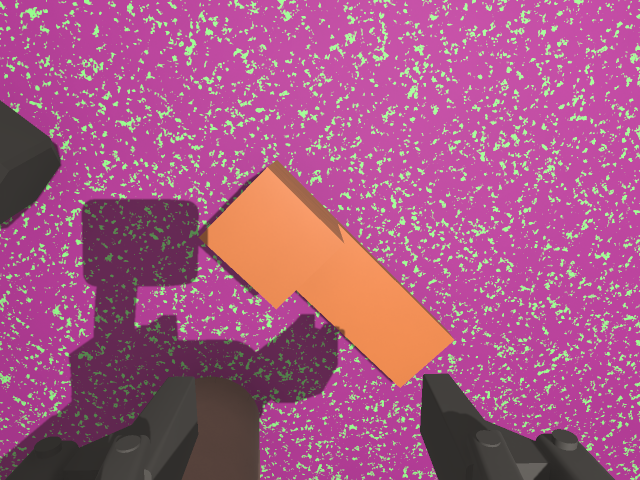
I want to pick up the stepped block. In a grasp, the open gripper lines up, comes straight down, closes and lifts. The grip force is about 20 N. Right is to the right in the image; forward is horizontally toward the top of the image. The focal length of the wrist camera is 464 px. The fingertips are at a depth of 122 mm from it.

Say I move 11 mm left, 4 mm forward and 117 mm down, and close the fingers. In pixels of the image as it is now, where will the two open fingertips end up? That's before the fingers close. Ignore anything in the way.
(228, 268) and (345, 267)

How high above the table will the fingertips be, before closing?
28 mm

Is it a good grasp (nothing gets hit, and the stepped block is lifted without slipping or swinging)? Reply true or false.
false

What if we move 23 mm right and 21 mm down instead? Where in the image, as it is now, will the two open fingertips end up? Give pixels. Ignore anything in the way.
(287, 367) and (479, 365)

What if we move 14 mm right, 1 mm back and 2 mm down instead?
(251, 406) and (470, 404)

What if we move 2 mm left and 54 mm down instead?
(225, 324) and (381, 323)

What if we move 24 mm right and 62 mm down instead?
(296, 316) and (445, 315)

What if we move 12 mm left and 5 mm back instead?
(150, 423) and (374, 420)

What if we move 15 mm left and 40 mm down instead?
(179, 341) and (351, 339)
